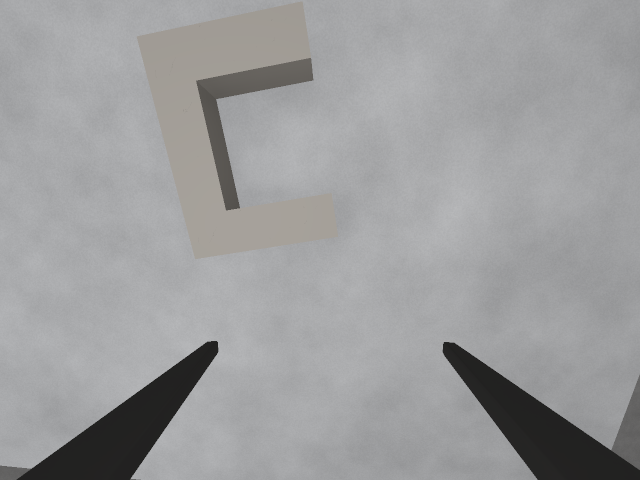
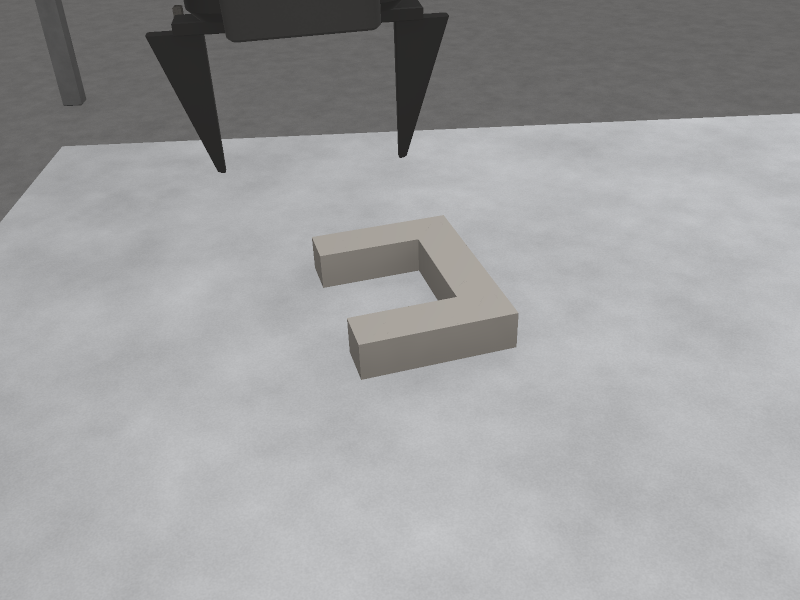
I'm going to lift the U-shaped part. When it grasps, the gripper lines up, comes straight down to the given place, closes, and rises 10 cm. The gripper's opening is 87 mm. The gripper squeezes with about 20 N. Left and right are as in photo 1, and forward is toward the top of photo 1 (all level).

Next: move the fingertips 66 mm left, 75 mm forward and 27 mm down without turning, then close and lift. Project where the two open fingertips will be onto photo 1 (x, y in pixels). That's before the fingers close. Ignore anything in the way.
(89, 158) and (278, 155)

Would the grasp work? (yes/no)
yes
